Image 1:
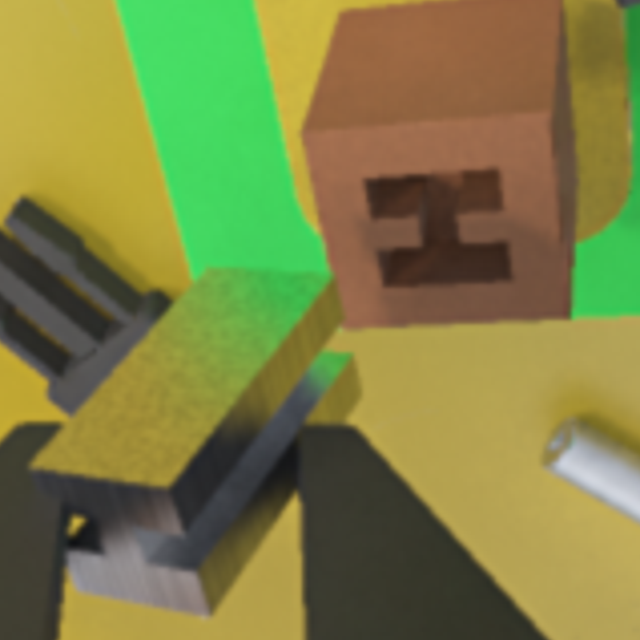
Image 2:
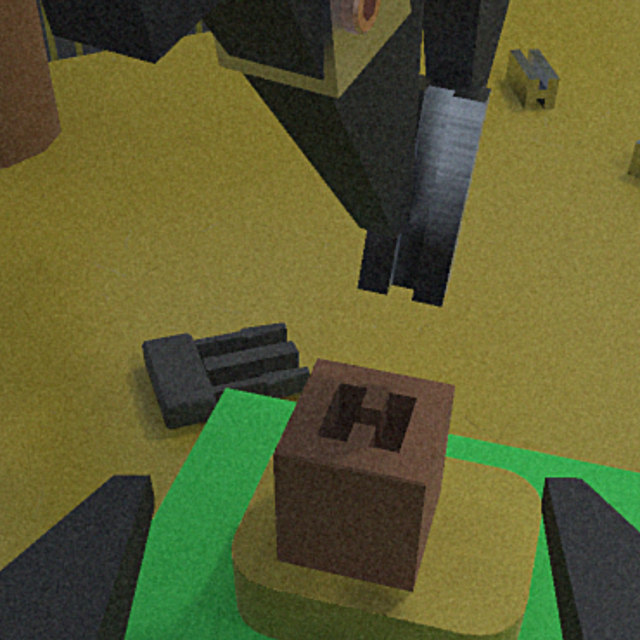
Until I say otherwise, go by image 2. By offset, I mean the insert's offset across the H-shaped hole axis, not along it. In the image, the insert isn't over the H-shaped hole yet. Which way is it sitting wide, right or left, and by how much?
Right, 5 mm
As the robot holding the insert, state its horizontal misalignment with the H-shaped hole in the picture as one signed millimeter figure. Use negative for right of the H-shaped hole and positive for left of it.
-5 mm
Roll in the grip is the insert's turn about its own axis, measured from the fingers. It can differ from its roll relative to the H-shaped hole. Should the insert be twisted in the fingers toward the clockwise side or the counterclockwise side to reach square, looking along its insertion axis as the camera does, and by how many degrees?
the clockwise side, 16 degrees
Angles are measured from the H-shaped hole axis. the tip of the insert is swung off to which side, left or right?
left
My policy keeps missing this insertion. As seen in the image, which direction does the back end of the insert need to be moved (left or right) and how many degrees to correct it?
Left, 6 degrees
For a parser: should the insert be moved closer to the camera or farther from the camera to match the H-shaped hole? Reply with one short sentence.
It should be moved closer to the camera.
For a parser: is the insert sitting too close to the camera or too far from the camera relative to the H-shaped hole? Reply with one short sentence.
It is too far from the camera.
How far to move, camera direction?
12 mm toward the camera.
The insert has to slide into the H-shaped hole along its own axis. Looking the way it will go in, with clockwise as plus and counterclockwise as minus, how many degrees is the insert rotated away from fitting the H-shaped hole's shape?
-3°
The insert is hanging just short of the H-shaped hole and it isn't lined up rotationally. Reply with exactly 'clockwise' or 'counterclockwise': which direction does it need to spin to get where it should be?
clockwise
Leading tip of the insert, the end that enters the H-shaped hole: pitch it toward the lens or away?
Away
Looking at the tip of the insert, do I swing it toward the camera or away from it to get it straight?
Away
